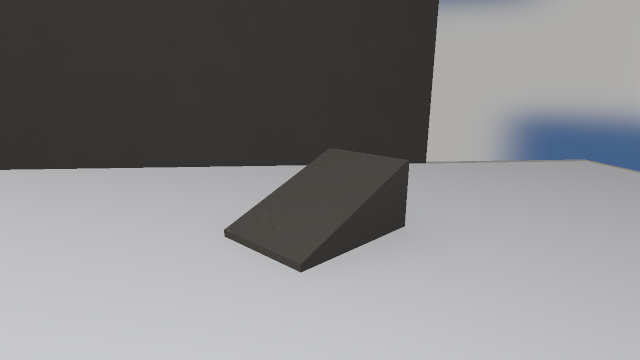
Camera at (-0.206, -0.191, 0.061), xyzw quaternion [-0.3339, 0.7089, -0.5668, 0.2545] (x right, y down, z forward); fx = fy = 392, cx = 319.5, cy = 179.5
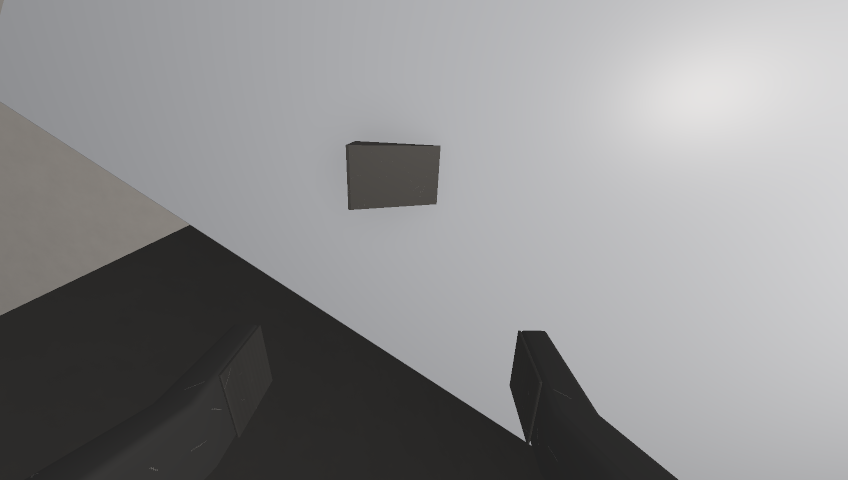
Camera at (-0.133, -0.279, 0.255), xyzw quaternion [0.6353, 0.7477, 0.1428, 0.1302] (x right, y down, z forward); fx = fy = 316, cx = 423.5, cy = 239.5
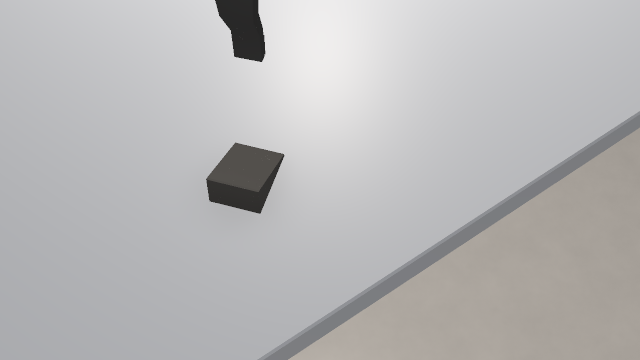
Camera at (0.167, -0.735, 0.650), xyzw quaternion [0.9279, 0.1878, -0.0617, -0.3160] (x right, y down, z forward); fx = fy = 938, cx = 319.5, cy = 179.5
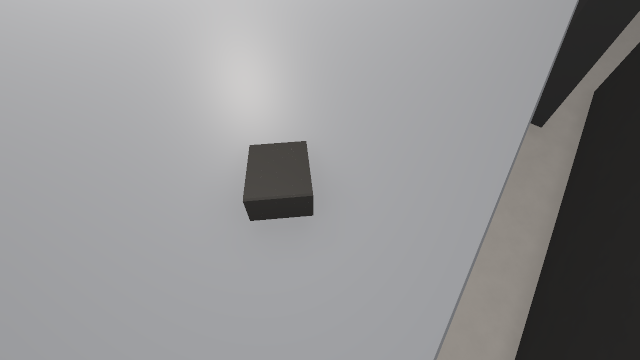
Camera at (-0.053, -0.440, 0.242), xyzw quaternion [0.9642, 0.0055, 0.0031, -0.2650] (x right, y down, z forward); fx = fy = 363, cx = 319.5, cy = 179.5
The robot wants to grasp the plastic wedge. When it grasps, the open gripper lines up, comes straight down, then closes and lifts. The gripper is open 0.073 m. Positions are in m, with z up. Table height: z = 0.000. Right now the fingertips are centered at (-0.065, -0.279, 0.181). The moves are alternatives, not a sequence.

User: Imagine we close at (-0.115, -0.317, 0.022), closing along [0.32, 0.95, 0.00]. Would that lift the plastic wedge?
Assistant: No

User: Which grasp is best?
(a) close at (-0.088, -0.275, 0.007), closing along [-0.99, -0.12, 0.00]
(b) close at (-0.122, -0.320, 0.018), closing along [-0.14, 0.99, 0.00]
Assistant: (a)

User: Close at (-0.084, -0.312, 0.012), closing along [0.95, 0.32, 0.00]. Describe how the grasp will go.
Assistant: It's held firmly, and lifts cleanly.

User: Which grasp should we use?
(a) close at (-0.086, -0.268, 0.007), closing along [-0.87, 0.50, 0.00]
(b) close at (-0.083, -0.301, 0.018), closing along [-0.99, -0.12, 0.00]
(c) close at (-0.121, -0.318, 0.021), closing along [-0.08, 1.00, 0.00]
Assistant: (b)

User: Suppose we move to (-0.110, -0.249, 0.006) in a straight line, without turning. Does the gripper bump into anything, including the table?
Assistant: Yes.

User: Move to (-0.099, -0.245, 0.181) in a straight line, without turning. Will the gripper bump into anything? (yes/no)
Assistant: no

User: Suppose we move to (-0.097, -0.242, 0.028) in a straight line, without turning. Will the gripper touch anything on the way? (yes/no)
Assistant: no

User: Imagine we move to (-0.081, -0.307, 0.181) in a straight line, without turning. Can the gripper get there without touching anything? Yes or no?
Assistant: Yes
